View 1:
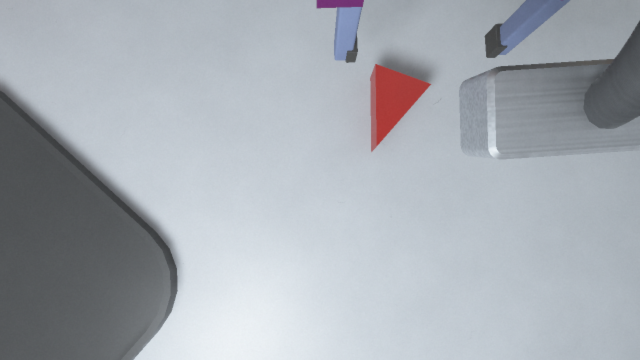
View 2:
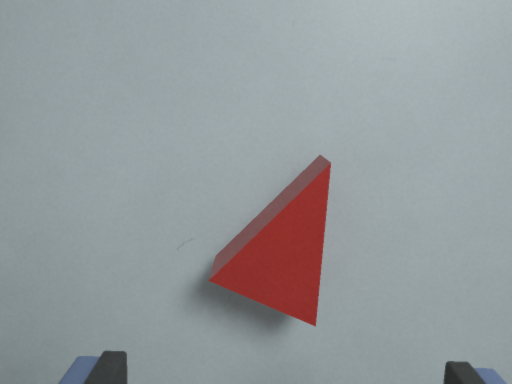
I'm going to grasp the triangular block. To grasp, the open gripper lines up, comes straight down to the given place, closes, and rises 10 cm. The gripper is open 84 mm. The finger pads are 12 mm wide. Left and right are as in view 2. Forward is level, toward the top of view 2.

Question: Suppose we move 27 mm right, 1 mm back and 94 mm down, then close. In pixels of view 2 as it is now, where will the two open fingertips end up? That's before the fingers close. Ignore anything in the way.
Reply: (240, 263) and (421, 269)

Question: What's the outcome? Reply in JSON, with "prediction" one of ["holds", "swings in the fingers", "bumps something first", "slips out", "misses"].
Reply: {"prediction": "bumps something first"}

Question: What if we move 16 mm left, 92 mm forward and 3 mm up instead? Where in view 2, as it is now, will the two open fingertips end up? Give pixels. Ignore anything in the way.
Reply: (33, 14) and (403, 26)

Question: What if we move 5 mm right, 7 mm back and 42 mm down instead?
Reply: (174, 328) and (409, 335)

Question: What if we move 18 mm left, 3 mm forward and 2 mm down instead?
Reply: (63, 362) and (373, 371)

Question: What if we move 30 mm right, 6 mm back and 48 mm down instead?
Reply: (244, 318) and (471, 325)
